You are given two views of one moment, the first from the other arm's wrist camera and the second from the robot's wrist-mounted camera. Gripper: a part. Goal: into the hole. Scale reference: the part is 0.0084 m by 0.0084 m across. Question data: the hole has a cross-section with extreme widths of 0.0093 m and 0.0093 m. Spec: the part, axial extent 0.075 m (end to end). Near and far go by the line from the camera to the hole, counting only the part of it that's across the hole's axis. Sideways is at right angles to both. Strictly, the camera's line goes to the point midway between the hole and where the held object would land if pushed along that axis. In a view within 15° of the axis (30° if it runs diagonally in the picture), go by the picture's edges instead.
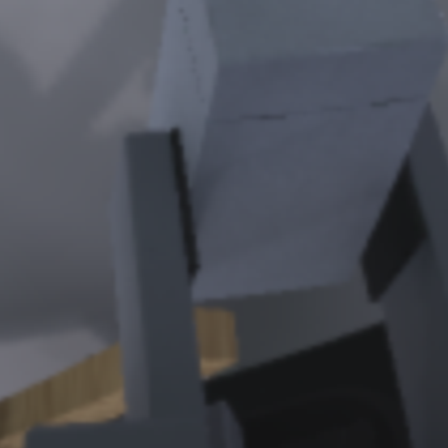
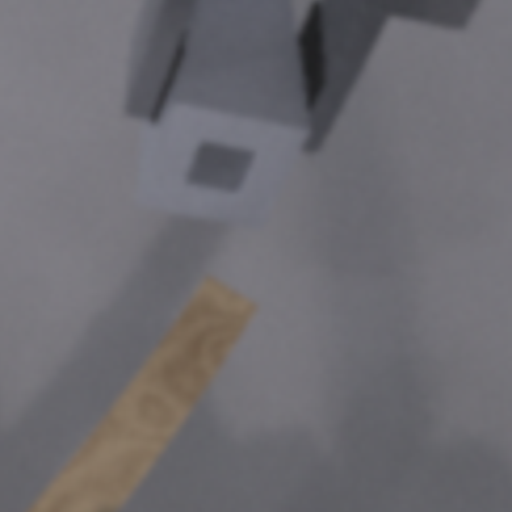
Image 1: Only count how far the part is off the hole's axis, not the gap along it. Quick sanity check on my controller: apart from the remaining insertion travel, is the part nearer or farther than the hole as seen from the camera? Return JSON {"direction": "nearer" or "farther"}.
{"direction": "nearer"}
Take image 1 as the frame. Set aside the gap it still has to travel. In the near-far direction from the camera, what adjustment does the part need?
Move it farther from the camera.
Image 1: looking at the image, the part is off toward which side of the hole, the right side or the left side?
the right side
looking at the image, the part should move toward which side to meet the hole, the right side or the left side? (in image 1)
the left side
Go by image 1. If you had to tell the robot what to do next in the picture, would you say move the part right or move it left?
I'd say move it left.
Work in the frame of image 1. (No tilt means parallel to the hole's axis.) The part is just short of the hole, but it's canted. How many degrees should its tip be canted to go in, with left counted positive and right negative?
+27°
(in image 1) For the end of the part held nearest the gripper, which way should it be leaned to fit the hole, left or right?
right
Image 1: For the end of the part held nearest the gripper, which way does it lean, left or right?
left
